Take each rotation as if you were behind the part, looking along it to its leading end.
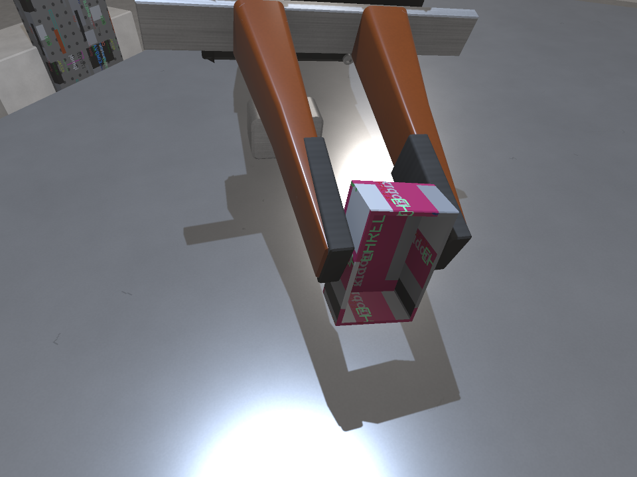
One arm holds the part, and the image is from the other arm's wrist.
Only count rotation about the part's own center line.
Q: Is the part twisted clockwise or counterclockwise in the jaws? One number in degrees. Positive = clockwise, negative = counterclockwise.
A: -6
